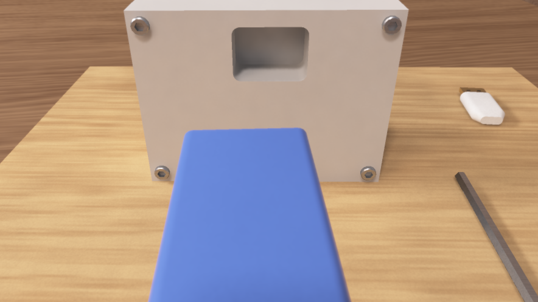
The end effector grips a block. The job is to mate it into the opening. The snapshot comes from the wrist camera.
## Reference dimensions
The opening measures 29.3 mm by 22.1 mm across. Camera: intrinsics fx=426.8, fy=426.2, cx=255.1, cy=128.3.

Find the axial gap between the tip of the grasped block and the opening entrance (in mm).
75.7 mm
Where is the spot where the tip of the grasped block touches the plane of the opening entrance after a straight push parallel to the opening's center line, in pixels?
(253,49)
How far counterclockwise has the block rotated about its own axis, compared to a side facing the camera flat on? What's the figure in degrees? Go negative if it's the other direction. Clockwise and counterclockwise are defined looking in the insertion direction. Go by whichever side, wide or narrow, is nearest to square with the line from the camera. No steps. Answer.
0
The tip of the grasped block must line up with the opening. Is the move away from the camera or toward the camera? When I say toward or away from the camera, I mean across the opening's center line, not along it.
Away
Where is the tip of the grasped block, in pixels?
(246,164)
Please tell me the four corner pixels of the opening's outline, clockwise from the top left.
(231,27), (309,27), (306,81), (233,81)
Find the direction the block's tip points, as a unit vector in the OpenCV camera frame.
[-0.03, -0.50, 0.86]
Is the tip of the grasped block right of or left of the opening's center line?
Left
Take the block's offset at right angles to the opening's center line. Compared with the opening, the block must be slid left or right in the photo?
Right
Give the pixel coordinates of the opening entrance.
(270,55)
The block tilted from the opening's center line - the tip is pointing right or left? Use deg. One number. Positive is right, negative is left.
-3
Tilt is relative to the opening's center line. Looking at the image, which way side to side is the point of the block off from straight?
Left
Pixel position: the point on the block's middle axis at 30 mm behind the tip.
(248,265)
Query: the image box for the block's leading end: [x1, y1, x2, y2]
[186, 128, 303, 197]
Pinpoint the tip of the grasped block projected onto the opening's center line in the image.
(274,173)
